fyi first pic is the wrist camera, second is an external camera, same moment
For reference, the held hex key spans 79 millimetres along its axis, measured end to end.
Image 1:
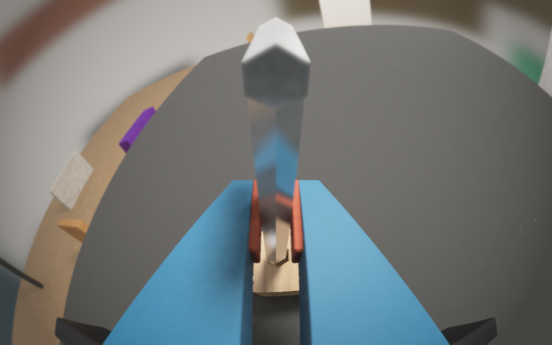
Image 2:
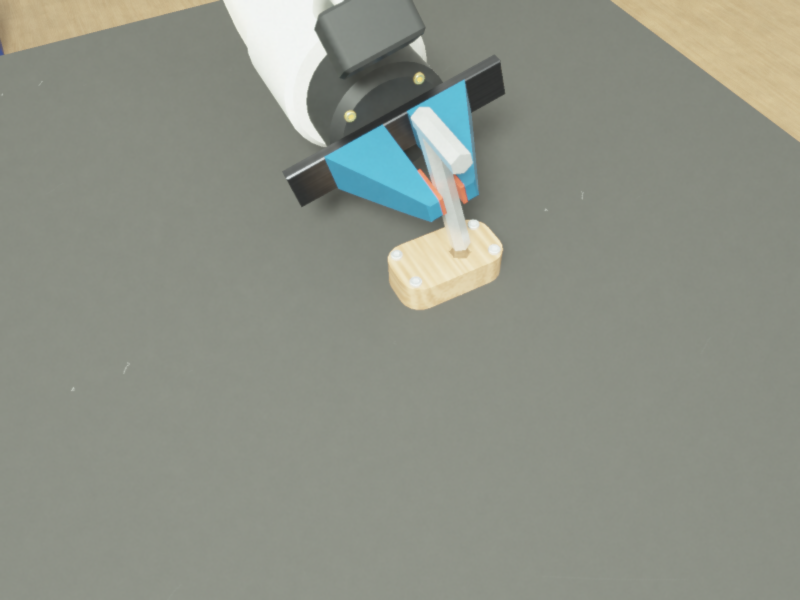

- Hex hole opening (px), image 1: [278, 256]
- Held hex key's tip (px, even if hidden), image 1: [275, 253]
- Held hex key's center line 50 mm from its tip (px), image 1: [275, 178]
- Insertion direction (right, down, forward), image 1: [0.23, 0.64, 0.73]
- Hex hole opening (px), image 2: [460, 250]
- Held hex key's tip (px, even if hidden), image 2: [460, 244]
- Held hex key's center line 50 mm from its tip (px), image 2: [439, 168]
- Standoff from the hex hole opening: 4 mm
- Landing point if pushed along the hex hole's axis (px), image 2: [460, 250]
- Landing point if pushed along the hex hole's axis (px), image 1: [278, 256]
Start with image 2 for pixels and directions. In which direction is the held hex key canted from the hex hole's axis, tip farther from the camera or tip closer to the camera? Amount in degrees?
Farther, 7 degrees
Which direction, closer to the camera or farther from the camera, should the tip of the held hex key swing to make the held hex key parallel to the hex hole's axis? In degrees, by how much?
Closer, 7 degrees
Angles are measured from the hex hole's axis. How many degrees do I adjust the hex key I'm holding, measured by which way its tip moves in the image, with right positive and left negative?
-12°
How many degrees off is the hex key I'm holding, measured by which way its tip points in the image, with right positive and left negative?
12°
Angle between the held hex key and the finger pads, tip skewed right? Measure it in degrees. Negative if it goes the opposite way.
0
